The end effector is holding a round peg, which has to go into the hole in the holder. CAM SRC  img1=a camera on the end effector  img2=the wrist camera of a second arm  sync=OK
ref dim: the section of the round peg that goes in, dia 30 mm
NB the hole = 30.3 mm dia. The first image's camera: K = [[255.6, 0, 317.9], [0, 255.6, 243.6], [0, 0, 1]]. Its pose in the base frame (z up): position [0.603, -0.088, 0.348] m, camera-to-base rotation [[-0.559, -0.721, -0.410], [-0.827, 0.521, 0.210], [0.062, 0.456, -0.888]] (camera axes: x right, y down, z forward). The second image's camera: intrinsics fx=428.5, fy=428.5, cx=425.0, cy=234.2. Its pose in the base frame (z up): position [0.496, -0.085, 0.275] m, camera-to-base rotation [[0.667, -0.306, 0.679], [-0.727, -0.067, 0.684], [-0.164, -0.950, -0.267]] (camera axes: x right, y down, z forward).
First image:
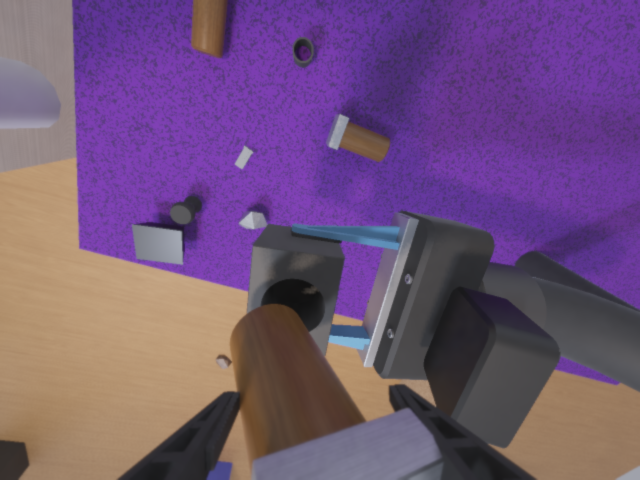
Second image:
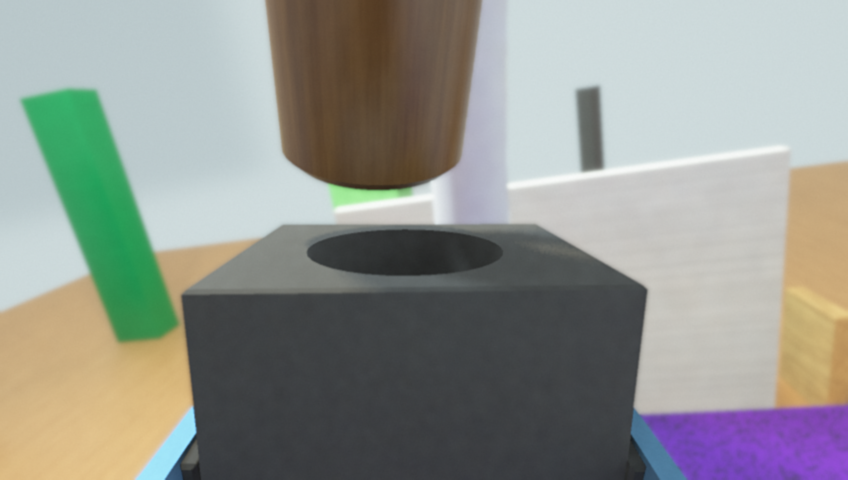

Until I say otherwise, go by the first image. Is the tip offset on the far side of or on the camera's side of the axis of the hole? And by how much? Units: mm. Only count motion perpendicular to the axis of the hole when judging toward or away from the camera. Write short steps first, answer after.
The first image: tip at (266, 334), hole at (293, 308)
The second image: tip at (373, 155), hole at (405, 247)
Let g be the gap along the axis, d the offset away from the first image's camera, and s the offset to the right in the first image
s ≈ -9.2 mm
In the first image it looks 11.5 mm out along the axis: 0.51 g + 0.86 d + 0.06 s = 11.5
In the second image it looks 15.8 mm out along the axis: 0.97 g + 0.01 d - 0.23 s = 15.8
Solving: g = 14.0 mm, d = 5.7 mm
=> 5.7 mm to the far side

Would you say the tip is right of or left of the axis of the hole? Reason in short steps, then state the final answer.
Tip at (266, 334), hole at (293, 308)
Gap along the axis ≈ 14.0 mm
Pushed straight in, it lands at (271, 315)
Its miss has a component of 19.8 px left
Scale that way ≈ 2.14 px/mm
Offset = 19.8 / 2.14 = 9.3 mm
=> Left
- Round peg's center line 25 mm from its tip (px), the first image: (283, 377)
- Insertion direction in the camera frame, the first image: [-0.03, -0.28, 0.96]
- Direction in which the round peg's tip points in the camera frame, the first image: [-0.40, -0.27, 0.87]
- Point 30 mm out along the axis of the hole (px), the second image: (406, 44)
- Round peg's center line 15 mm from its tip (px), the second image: (375, 63)
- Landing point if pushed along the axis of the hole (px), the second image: (375, 235)
